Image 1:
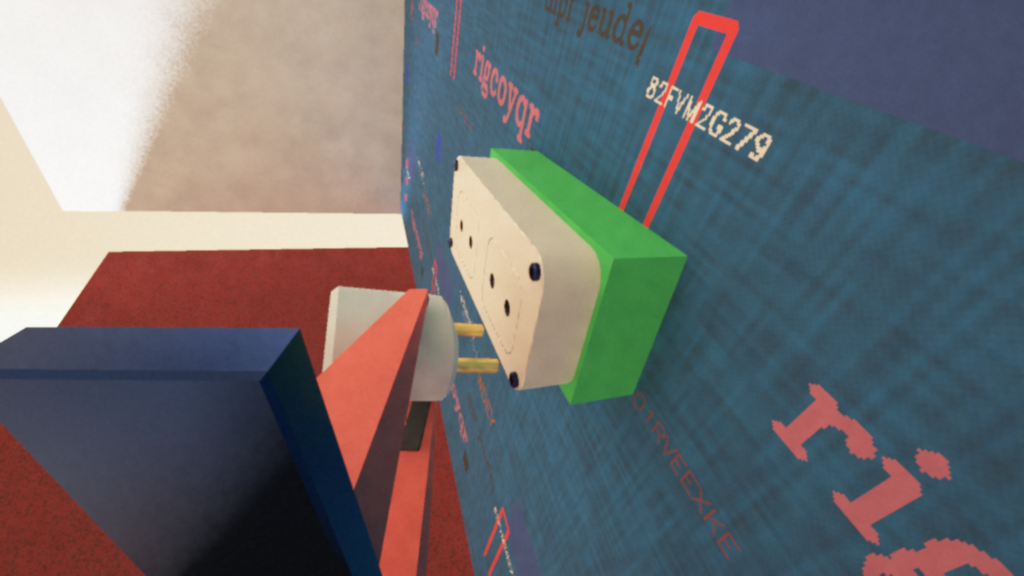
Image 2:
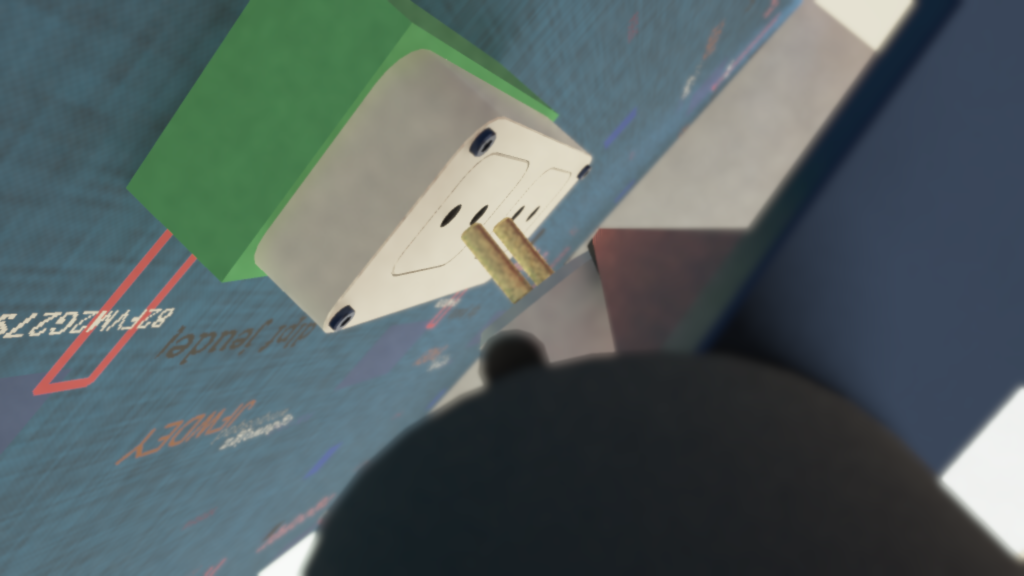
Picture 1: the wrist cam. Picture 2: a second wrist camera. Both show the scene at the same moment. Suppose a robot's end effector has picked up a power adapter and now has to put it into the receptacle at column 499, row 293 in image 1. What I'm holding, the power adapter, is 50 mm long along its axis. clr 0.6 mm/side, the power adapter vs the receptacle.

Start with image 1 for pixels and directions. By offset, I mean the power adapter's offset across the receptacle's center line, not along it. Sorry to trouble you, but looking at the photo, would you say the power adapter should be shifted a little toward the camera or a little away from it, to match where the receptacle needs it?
away
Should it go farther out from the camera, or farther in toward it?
Farther out from the camera, 14 mm.
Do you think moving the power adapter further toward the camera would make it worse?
Yes
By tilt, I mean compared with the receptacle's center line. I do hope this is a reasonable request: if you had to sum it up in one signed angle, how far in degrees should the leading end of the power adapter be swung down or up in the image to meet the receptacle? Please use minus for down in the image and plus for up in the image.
+8°
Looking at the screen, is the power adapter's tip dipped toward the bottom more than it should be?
Yes
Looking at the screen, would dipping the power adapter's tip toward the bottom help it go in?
No
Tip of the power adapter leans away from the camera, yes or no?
Yes
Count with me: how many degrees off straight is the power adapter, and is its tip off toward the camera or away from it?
4 degrees, away from the camera.
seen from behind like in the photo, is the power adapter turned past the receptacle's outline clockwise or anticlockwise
anticlockwise
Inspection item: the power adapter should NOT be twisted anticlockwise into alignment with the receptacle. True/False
True
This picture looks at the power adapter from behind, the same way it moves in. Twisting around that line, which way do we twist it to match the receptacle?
Clockwise.
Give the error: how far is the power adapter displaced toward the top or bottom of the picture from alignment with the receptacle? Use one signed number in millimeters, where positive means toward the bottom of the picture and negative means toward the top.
+18 mm
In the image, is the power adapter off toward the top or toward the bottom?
Bottom
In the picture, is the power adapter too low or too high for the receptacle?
It's too low in the picture.
